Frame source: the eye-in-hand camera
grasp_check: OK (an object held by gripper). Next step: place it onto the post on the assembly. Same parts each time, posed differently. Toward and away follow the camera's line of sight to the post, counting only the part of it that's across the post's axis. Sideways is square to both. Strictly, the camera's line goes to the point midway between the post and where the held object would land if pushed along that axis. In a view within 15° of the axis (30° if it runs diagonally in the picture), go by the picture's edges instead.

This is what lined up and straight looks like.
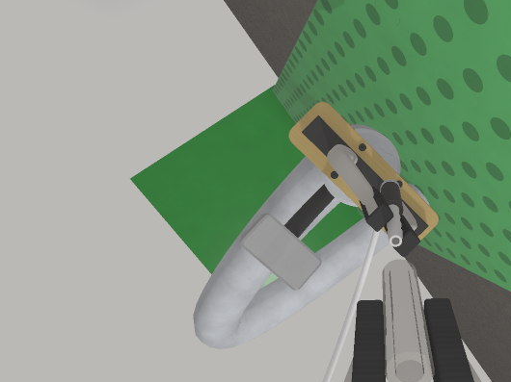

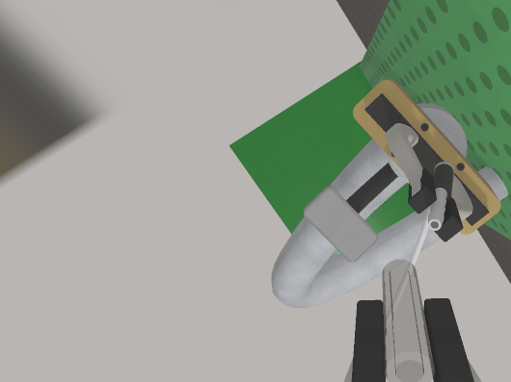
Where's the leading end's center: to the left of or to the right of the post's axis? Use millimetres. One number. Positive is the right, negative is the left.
-7.9
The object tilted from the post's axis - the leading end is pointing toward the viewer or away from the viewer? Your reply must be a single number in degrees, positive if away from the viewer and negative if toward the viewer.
+5.2
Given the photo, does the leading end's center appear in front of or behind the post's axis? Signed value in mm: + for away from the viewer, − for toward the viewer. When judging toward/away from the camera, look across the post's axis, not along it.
+6.8
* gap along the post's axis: 25.7 mm

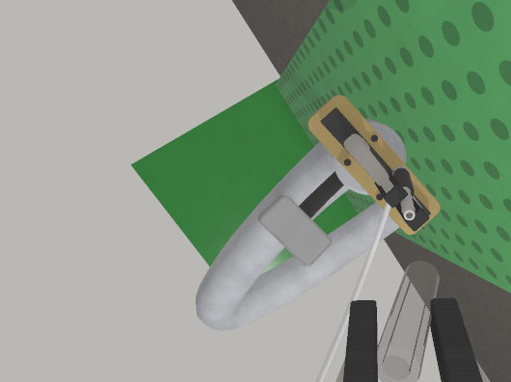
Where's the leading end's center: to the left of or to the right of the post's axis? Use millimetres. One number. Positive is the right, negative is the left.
0.0
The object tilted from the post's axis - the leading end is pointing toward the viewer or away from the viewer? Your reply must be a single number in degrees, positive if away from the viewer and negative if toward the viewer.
+4.3
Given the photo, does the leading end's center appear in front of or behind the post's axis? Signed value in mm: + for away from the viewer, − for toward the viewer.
-0.1
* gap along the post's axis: 49.4 mm

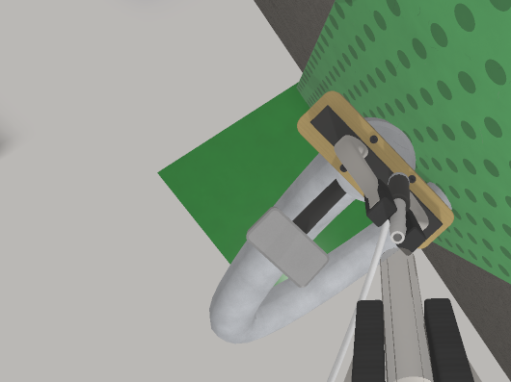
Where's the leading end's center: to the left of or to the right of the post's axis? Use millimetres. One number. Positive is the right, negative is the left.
+0.1
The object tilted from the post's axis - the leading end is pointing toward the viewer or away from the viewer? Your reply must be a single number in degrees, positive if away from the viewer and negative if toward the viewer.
-16.0
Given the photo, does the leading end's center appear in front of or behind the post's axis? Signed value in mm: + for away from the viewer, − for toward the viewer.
+1.9
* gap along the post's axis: 11.7 mm

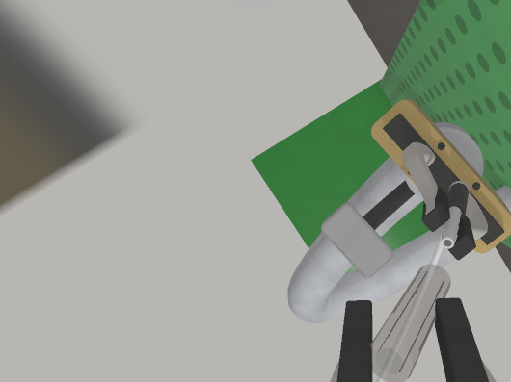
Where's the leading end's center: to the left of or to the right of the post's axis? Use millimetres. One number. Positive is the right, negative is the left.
-1.8
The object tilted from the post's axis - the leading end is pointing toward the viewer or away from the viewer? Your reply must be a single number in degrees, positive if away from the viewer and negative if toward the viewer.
+3.5
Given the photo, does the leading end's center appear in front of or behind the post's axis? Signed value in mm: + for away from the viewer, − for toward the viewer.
0.0
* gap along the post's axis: 26.7 mm

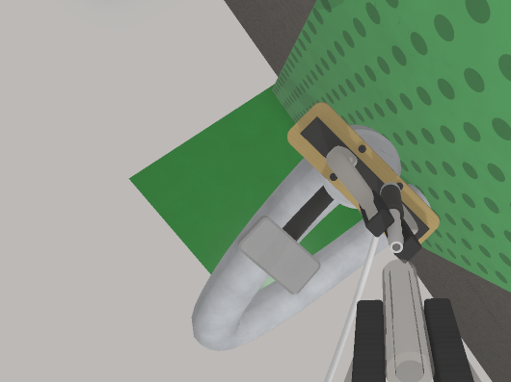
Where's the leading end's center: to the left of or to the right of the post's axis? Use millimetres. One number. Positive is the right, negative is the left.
0.0
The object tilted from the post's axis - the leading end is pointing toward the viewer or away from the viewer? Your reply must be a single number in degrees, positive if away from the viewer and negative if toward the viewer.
0.0
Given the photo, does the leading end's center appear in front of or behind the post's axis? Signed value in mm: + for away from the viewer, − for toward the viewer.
0.0
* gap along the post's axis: 18.2 mm

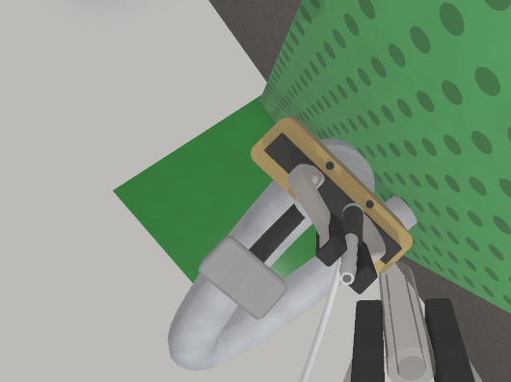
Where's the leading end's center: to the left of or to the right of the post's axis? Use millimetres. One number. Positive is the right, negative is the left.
+15.8
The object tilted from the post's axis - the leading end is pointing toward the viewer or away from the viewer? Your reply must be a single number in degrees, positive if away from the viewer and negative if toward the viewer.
+1.4
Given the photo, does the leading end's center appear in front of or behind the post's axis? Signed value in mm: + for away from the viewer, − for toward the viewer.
-3.6
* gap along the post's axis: 5.3 mm

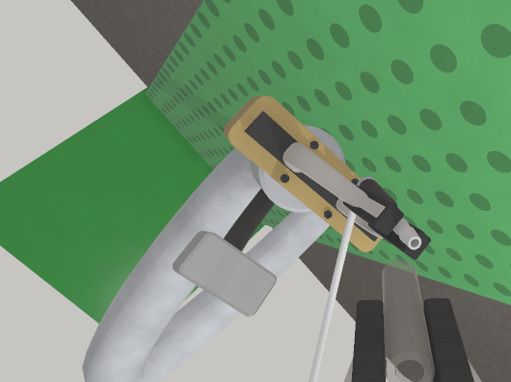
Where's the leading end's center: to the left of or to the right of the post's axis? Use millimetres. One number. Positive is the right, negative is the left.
-10.0
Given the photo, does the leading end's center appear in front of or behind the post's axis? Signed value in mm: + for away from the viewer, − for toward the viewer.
+2.1
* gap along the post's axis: 5.1 mm
